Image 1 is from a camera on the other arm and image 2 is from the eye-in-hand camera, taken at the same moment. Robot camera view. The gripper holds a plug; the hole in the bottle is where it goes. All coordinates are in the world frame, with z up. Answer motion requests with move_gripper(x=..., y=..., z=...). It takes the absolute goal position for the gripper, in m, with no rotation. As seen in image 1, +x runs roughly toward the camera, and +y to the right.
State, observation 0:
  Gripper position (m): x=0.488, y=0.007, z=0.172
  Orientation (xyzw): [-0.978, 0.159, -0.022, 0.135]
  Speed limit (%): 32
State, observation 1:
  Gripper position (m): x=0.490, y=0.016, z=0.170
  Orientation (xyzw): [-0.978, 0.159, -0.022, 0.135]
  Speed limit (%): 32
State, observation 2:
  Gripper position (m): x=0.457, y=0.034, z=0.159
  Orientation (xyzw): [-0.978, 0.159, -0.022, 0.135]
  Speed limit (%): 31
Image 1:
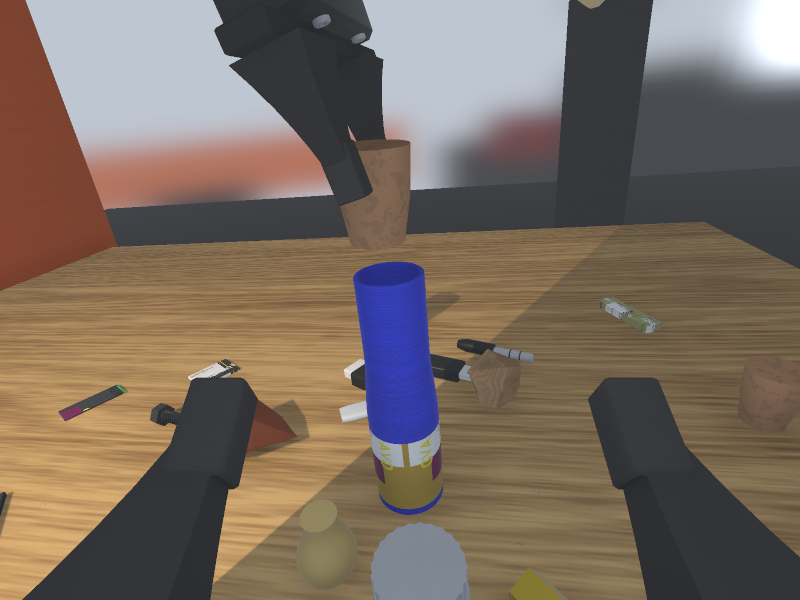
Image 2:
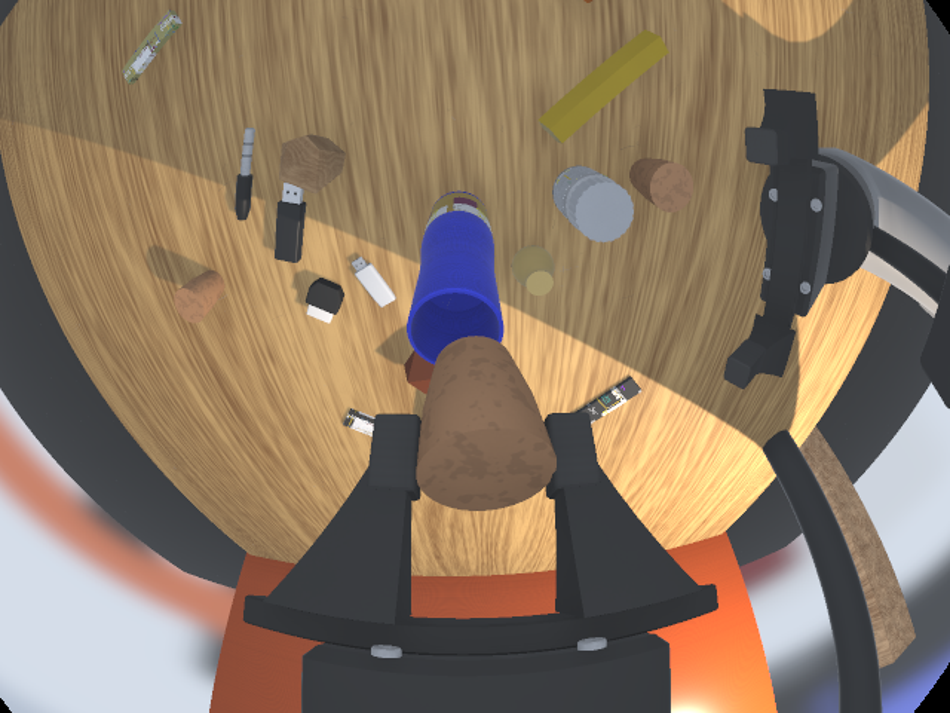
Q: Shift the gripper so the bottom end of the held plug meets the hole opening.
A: move_gripper(x=0.452, y=0.037, z=0.144)

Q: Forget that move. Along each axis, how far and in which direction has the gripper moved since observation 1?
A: x=-0.033, y=0.018, z=-0.011

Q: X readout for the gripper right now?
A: 0.457
